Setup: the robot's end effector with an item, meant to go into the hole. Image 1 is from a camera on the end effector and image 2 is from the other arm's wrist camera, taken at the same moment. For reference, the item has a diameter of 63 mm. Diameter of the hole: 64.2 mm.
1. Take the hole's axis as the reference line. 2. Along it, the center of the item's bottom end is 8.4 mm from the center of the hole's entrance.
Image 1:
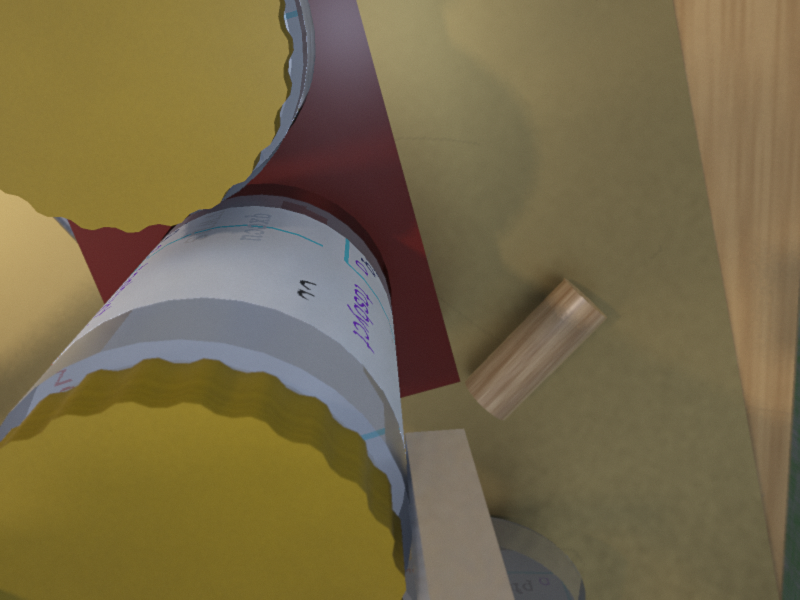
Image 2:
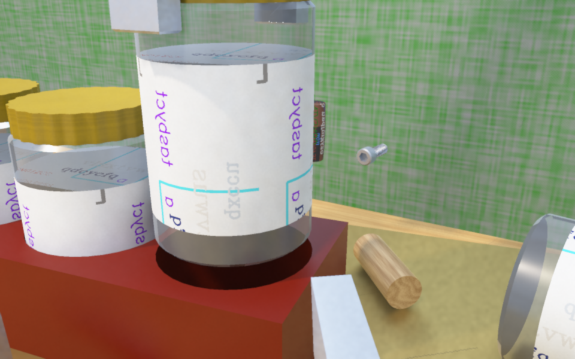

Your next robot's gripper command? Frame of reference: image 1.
It's lined up and straight, so slide it straight in.
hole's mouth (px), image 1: (270, 303)
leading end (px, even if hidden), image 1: (267, 314)
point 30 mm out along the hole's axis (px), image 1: (258, 350)
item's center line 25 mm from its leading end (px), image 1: (254, 356)
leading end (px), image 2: (234, 229)
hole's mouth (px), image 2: (235, 248)
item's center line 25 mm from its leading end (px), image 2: (232, 172)
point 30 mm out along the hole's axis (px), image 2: (232, 180)
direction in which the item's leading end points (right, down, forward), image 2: [0.00, 0.93, 0.36]
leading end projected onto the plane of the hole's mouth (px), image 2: (234, 248)
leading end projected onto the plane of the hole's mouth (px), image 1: (270, 303)
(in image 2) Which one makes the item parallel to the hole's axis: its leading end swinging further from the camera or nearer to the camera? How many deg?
1° nearer
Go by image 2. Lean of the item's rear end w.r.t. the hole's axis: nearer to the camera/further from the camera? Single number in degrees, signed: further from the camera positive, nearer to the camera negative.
-1
